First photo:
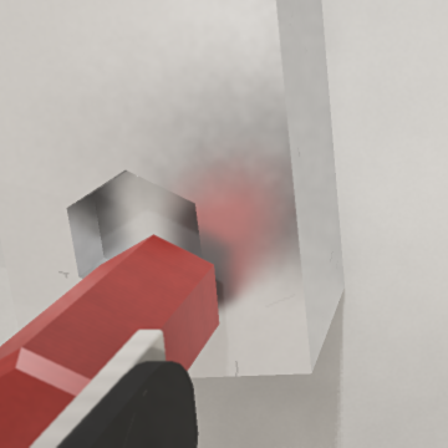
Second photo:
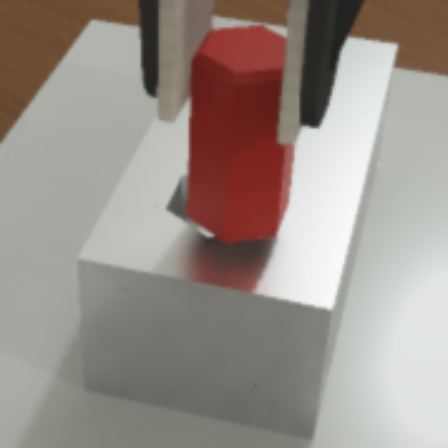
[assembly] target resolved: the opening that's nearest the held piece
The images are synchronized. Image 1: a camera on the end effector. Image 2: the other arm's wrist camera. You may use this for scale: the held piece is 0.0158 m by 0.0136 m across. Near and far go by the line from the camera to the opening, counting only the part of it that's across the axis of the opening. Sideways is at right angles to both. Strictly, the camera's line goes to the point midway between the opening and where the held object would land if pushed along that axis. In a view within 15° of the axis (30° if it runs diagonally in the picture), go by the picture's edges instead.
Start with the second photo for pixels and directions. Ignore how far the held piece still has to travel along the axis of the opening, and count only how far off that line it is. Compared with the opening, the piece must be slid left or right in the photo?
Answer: Left
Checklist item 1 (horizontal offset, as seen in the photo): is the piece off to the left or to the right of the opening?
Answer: Right
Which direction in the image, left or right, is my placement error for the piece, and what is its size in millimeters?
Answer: Right, 2.4 mm
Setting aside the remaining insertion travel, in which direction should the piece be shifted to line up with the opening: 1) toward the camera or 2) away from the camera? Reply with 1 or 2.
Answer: 2
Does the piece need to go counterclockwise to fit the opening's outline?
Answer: Yes
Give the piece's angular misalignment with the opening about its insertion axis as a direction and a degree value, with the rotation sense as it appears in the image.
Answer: clockwise 2 deg
